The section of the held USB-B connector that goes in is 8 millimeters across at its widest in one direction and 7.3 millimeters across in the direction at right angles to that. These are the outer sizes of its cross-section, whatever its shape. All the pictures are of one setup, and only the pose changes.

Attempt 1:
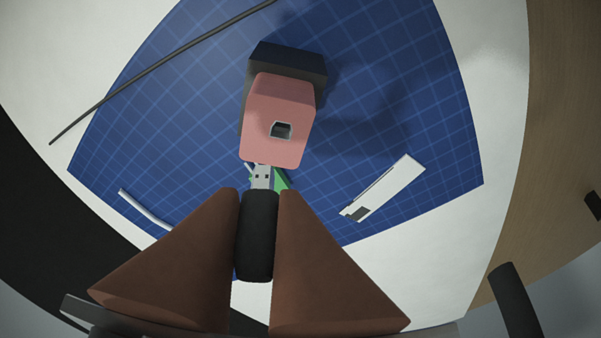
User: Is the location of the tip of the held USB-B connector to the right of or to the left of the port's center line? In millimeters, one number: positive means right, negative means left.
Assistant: -4.7

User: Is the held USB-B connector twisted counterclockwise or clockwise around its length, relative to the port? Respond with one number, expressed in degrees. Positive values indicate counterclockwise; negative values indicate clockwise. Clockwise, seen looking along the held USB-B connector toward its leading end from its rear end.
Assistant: 12

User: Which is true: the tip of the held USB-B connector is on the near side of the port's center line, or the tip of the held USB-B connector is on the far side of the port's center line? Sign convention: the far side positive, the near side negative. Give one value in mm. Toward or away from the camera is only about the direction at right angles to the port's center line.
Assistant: 3.9
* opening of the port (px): [281, 130]
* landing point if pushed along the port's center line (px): [269, 136]
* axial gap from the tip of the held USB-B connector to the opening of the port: 23.5 mm

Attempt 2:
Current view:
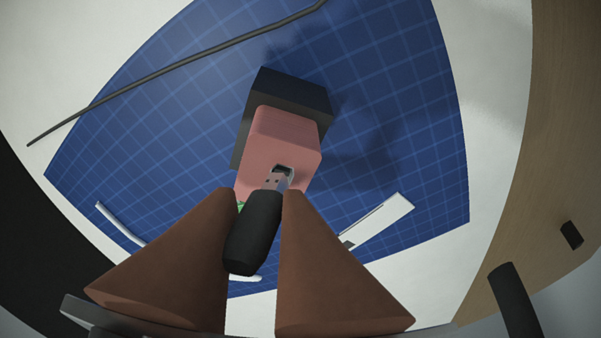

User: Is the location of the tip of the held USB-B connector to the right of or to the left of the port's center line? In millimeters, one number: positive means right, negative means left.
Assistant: -1.3

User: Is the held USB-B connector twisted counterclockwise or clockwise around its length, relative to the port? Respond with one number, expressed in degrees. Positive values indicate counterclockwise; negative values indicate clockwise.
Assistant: 28

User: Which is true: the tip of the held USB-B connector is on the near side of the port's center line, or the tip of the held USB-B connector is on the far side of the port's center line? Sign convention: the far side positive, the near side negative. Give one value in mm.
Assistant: -1.6
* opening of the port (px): [281, 174]
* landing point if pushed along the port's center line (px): [278, 170]
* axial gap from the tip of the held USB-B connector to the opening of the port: 5.9 mm

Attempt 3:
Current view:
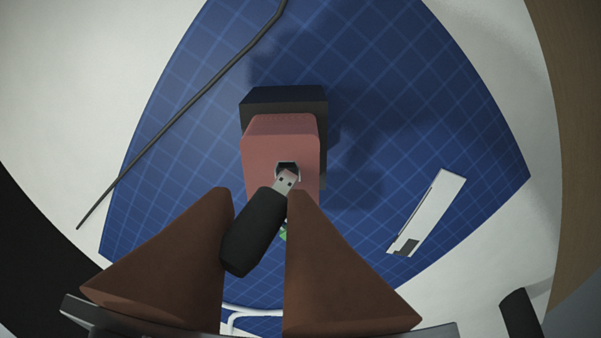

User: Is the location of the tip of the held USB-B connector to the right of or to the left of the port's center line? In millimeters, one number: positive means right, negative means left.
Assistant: 1.0

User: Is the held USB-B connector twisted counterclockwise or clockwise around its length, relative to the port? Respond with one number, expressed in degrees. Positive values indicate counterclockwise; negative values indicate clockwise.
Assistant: -24

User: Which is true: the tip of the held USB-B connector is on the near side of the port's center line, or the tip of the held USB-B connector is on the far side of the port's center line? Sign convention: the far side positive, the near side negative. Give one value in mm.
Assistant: 1.3
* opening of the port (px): [287, 171]
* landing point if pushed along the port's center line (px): [289, 174]
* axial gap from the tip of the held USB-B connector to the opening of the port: 2.7 mm

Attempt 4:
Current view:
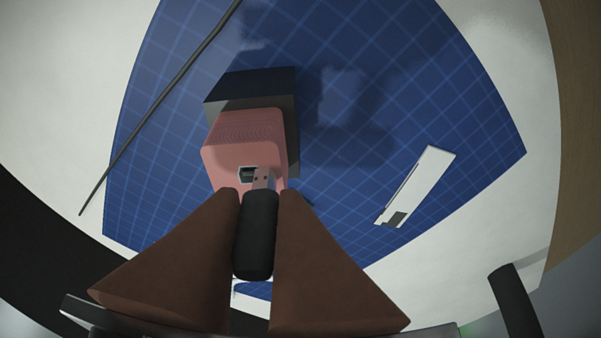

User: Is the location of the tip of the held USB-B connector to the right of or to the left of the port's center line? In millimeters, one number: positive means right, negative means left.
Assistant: 5.5

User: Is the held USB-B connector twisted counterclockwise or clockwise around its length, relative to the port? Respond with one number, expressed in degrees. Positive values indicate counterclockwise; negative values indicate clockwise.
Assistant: 6

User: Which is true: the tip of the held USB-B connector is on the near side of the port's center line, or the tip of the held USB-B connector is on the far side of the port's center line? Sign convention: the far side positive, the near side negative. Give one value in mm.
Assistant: -1.7
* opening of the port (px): [250, 175]
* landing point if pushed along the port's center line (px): [264, 174]
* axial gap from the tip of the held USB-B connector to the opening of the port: 0.2 mm

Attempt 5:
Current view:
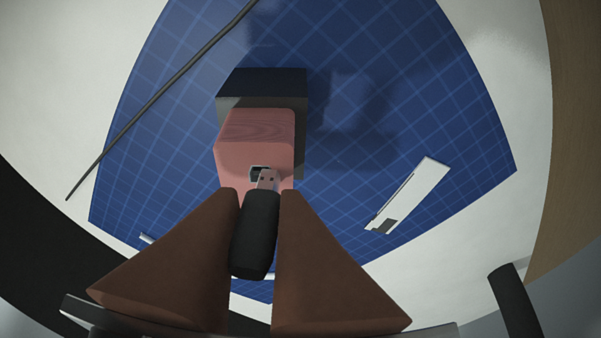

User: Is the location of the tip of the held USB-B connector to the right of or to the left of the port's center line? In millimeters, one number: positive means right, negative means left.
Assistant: 3.5

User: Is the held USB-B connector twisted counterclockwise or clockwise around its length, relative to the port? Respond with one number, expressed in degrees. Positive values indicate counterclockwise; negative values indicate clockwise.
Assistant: 0
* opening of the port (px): [261, 174]
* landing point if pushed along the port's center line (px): [270, 175]
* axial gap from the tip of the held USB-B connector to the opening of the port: 0.5 mm

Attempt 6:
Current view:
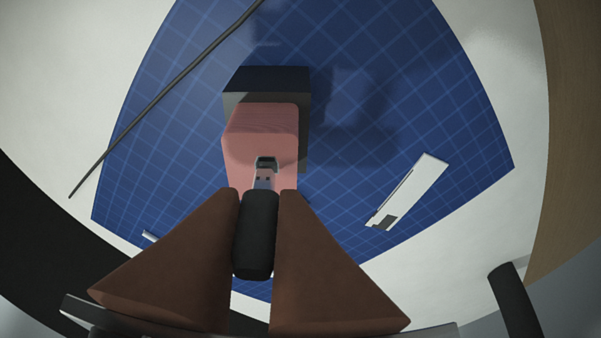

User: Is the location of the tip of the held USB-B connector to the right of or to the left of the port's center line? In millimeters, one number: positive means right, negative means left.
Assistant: 0.0

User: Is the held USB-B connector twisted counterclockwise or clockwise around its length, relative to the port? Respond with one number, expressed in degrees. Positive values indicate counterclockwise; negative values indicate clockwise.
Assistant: 0

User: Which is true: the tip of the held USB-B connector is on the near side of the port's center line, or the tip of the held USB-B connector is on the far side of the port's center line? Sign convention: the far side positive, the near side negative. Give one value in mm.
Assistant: 0.0
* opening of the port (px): [266, 165]
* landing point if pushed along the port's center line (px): [266, 165]
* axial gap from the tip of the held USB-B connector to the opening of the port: 6.4 mm

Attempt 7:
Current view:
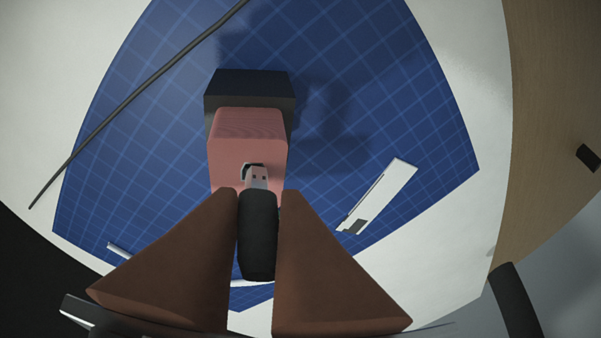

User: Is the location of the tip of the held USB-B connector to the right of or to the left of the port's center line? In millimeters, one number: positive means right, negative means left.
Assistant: 1.4

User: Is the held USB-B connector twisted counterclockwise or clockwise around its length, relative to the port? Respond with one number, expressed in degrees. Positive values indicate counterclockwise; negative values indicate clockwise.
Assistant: -10

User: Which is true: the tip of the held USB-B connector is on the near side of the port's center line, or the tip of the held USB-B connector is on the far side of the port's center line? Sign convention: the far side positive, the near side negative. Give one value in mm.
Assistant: -0.7
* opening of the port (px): [253, 172]
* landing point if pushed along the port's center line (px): [256, 170]
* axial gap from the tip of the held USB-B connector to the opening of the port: 1.4 mm

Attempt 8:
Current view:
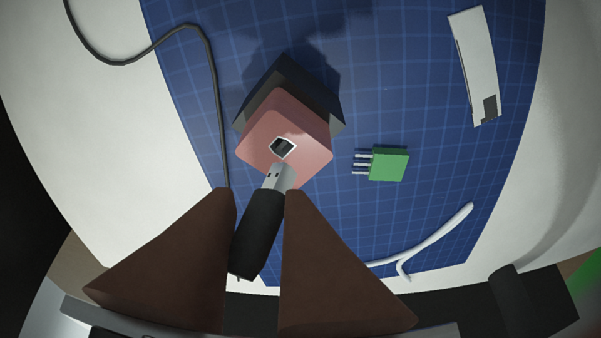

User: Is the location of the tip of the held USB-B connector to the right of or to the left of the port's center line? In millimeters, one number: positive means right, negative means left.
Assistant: 2.3

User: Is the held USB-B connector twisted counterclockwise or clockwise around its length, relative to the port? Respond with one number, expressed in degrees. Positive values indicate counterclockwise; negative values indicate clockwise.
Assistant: -24

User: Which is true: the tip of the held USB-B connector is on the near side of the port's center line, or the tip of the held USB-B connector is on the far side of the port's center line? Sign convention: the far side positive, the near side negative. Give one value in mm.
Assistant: -3.9
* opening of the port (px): [281, 147]
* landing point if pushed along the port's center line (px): [287, 140]
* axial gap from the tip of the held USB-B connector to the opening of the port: 18.9 mm
